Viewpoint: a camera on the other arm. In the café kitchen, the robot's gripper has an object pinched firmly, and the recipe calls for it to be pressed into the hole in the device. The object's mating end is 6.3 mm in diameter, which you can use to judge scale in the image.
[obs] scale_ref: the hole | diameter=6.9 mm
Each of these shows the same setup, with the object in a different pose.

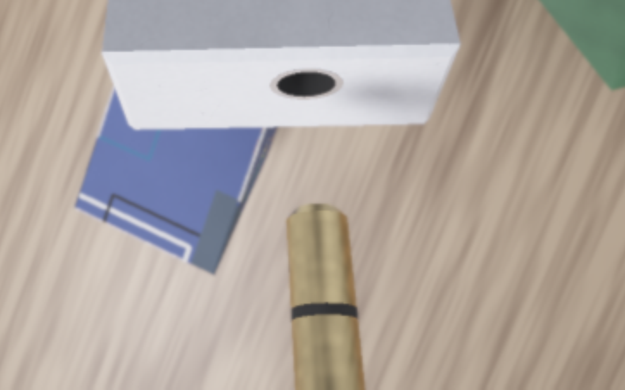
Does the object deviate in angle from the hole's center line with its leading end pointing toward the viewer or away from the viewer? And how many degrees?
0°
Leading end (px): [316, 209]
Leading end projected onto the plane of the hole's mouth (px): [306, 84]
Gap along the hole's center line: 14 mm

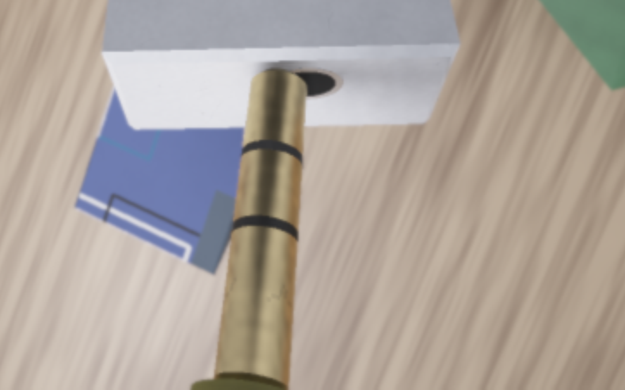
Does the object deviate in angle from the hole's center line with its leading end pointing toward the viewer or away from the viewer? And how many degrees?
8° away
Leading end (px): [279, 79]
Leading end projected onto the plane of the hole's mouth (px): [278, 72]
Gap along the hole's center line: 1 mm

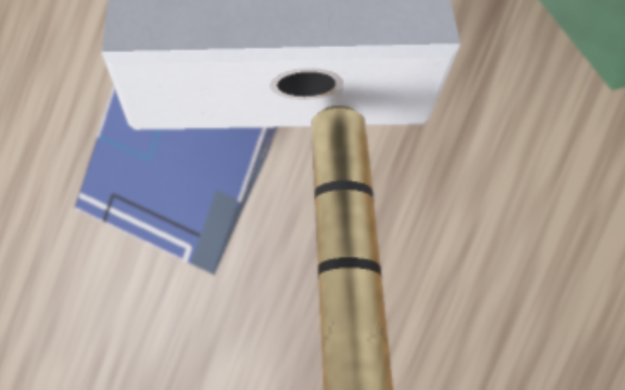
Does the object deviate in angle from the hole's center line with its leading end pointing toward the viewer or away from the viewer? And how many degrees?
4° away
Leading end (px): [337, 114]
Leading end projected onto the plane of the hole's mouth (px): [335, 95]
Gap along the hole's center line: 2 mm

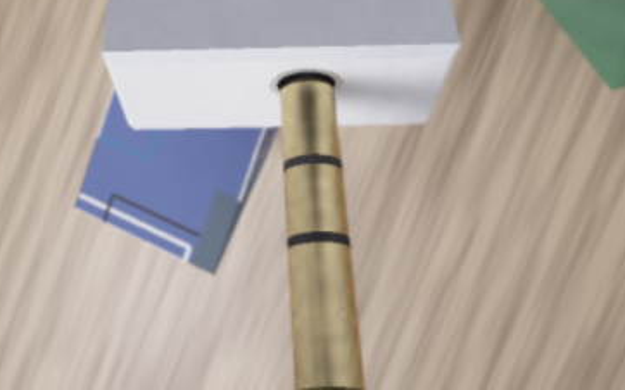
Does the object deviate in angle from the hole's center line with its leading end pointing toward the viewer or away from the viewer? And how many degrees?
0°
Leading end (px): [306, 85]
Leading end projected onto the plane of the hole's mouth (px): [306, 84]
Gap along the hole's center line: 0 mm

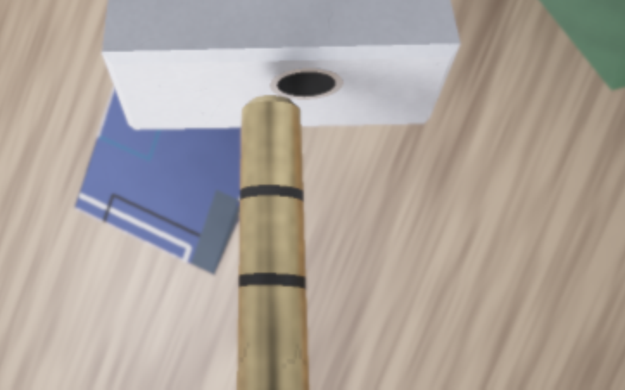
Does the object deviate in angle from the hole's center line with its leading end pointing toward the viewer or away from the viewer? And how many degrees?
6° toward
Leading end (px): [271, 101]
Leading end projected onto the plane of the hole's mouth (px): [269, 63]
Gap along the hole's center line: 4 mm

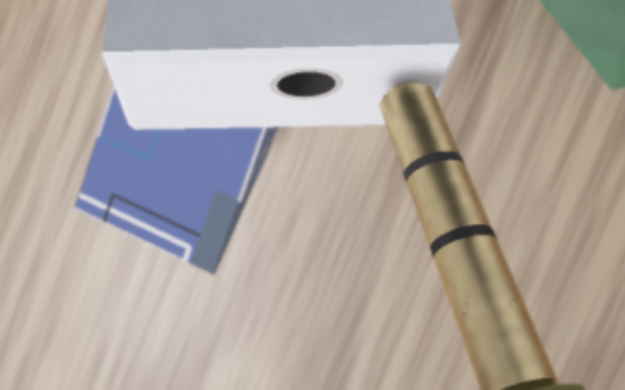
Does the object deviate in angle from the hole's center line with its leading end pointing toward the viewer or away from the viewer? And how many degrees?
7° away
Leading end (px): [403, 92]
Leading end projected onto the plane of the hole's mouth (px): [401, 80]
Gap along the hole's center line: 1 mm

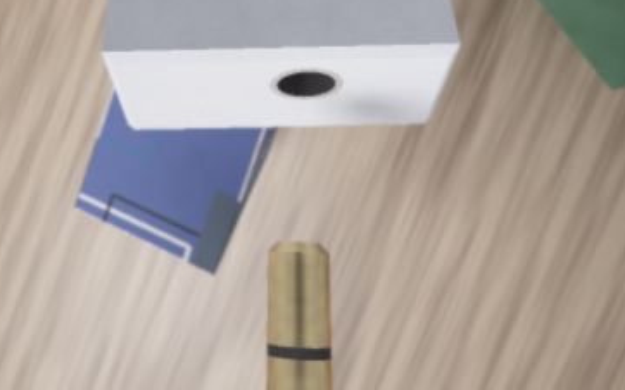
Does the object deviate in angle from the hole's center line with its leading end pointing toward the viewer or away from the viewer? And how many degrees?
12° toward
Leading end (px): [298, 242]
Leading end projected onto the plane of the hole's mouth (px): [289, 94]
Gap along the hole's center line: 16 mm

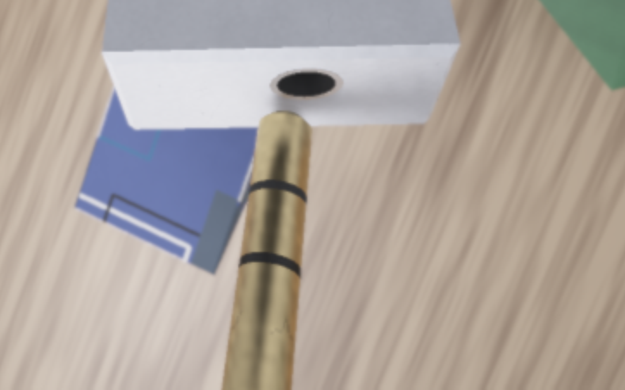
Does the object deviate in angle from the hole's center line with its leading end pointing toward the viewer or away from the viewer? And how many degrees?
10° away
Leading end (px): [286, 120]
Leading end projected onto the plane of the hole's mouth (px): [284, 100]
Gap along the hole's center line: 2 mm
